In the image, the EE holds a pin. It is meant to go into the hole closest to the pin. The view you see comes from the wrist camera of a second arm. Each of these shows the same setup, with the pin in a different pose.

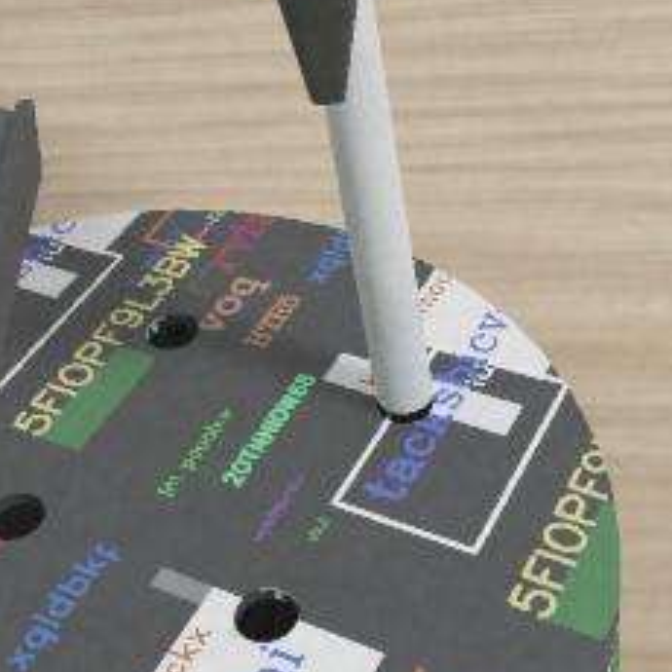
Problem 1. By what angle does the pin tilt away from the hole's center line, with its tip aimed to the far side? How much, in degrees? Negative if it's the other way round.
-0.6
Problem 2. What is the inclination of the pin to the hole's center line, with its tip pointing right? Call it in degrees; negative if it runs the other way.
2.7
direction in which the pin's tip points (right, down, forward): [0.16, 0.80, 0.58]
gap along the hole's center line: 2.2 mm

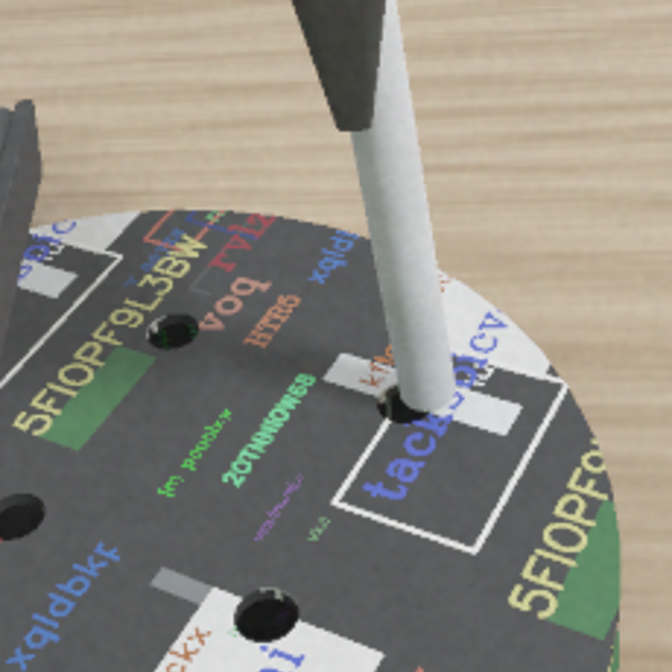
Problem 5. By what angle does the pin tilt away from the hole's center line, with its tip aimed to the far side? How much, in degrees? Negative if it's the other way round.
4.8
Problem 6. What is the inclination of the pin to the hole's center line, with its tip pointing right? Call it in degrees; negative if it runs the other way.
3.2
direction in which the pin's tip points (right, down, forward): [0.17, 0.74, 0.65]
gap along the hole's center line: 2.3 mm

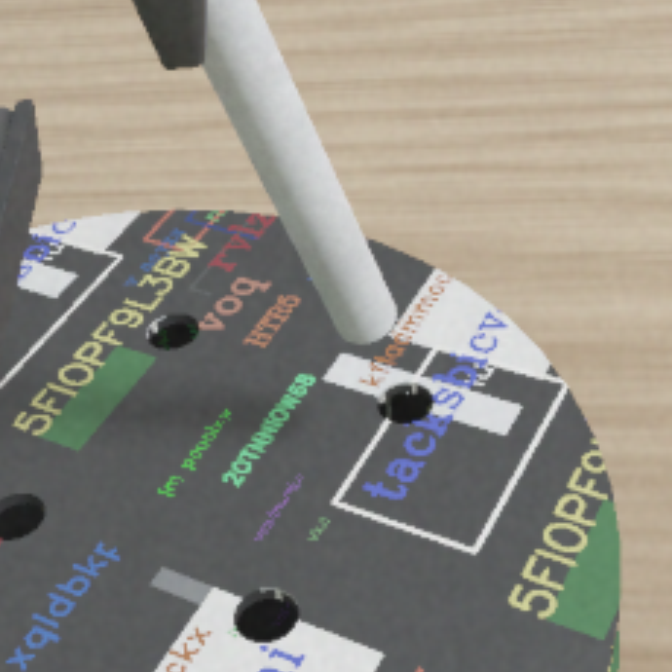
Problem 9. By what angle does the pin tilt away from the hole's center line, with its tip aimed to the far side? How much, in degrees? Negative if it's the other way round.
11.3
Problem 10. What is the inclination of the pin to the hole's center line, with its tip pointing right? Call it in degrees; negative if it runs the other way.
11.7
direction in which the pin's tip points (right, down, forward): [0.31, 0.63, 0.72]
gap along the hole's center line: 28.5 mm

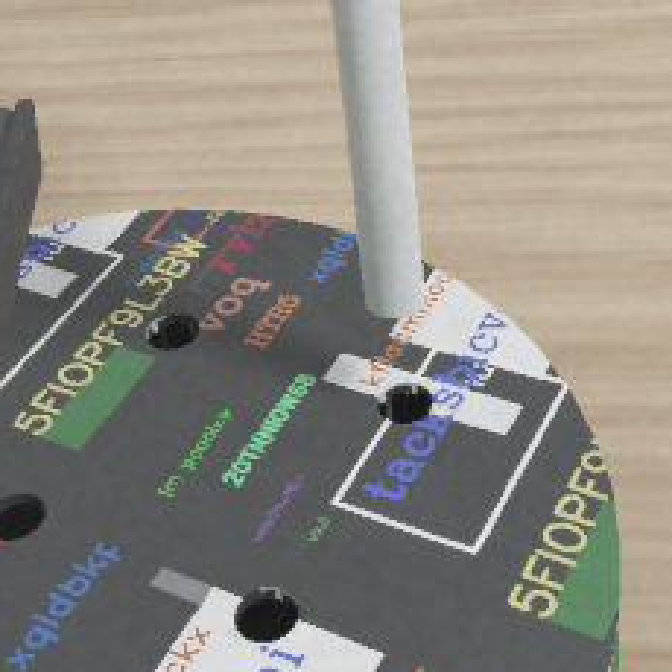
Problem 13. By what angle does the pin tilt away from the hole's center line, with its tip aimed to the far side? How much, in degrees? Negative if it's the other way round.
0.0
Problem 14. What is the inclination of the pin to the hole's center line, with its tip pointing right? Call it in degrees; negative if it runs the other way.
0.0
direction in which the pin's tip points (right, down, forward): [0.12, 0.80, 0.59]
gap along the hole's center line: 21.6 mm

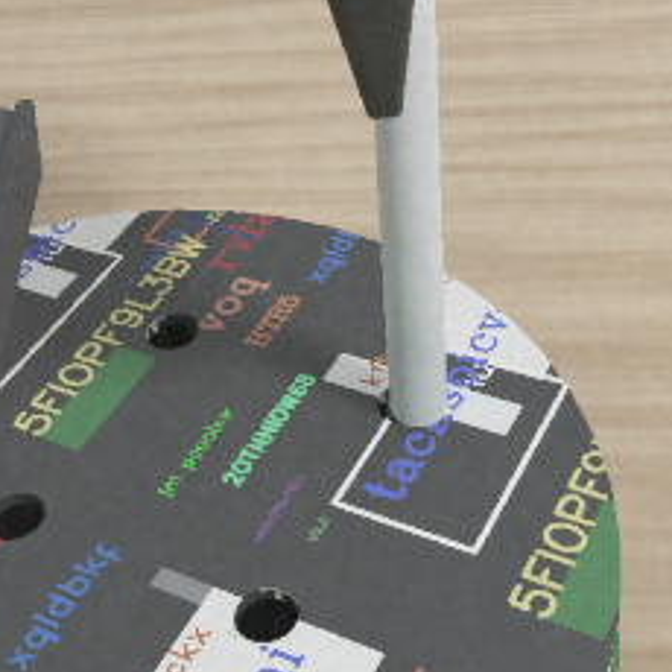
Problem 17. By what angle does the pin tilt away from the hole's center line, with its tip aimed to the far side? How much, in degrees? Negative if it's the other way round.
0.2
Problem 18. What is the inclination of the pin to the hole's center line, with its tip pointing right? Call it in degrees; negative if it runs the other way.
-2.1
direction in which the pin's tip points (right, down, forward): [0.08, 0.80, 0.60]
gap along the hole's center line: 0.3 mm

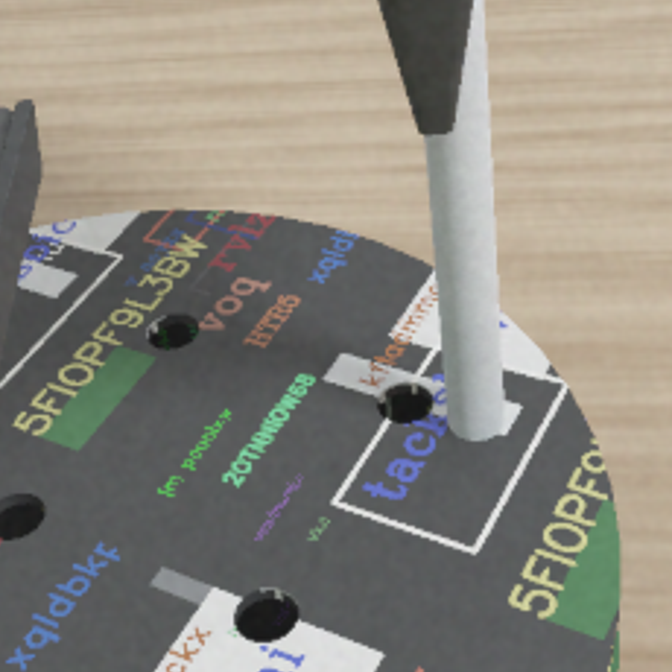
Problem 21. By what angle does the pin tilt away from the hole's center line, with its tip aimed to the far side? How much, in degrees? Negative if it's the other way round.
0.8
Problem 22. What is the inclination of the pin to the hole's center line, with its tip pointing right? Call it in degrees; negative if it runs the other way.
0.1
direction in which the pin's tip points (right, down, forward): [0.12, 0.79, 0.60]
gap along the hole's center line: 0.2 mm

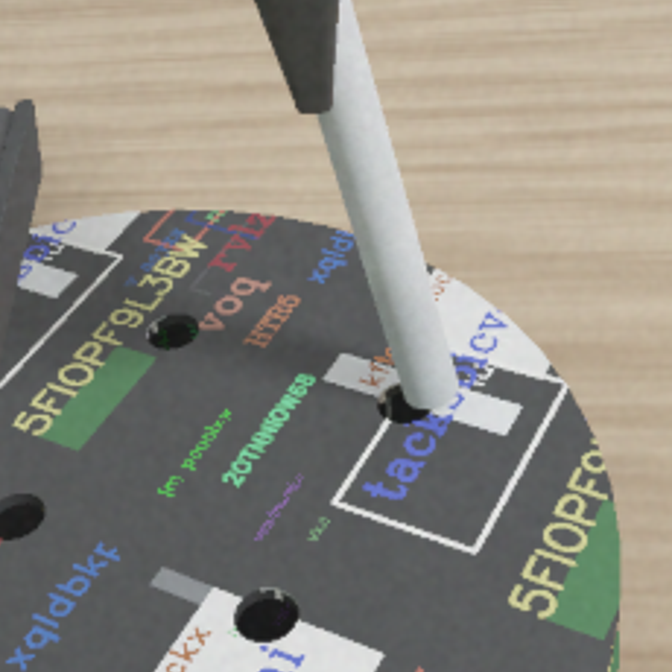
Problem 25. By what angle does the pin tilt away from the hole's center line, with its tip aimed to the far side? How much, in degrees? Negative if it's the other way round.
0.1
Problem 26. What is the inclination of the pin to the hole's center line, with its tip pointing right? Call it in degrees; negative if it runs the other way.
8.3
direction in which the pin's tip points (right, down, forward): [0.26, 0.77, 0.58]
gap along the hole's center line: 1.6 mm

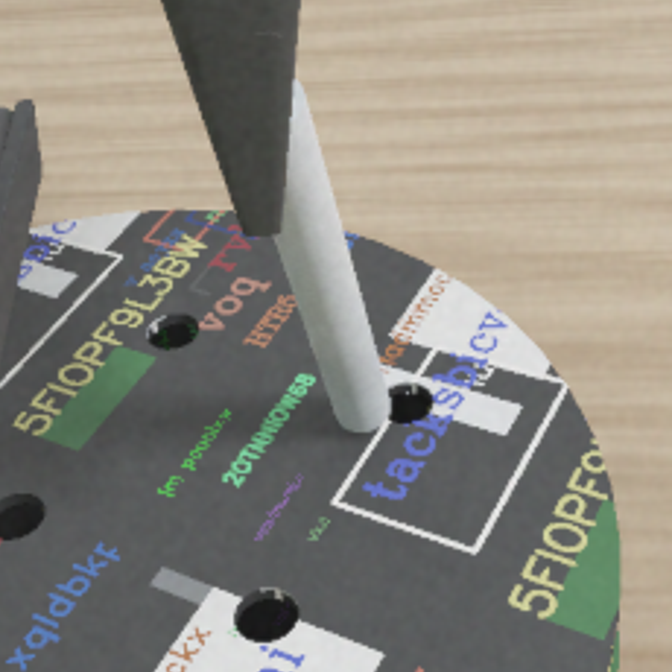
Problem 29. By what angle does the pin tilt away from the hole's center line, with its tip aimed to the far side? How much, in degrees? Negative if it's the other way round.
16.7
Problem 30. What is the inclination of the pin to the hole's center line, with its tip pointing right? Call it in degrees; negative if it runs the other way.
4.5
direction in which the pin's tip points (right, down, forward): [0.18, 0.58, 0.79]
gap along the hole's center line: 3.3 mm
